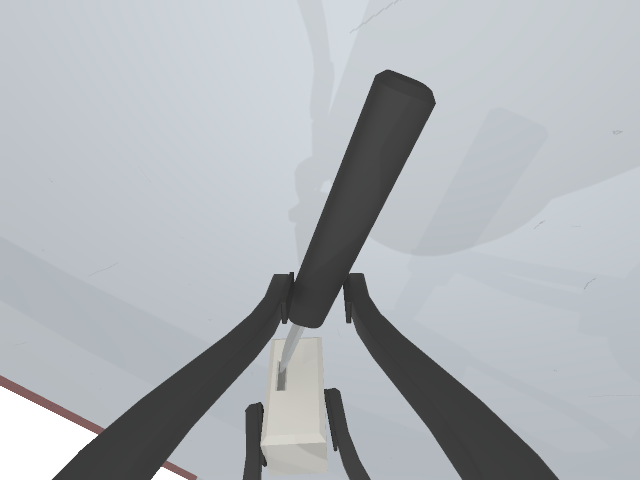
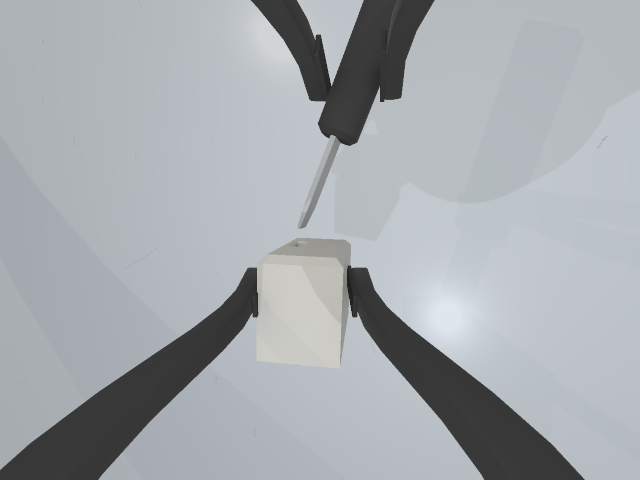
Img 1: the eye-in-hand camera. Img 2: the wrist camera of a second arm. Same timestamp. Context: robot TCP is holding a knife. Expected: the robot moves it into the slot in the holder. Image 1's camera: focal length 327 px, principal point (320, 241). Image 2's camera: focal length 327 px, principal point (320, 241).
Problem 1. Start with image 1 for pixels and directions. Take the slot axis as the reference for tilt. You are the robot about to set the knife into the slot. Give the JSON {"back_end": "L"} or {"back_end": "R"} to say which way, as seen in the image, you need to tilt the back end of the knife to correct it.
{"back_end": "L"}
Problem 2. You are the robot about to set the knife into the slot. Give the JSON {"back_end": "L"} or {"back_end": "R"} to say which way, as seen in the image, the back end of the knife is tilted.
{"back_end": "R"}
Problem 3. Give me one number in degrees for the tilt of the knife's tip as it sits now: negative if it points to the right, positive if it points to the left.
+20°
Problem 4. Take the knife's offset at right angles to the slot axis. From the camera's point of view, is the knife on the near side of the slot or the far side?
The far side.
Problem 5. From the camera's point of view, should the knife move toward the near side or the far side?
Toward the near side.
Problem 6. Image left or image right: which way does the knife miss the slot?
Image right
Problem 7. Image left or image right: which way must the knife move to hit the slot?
Image left
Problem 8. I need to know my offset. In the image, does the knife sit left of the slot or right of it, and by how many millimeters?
Right of it, 1 mm
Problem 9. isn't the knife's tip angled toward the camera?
no
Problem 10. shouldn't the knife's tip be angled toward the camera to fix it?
yes
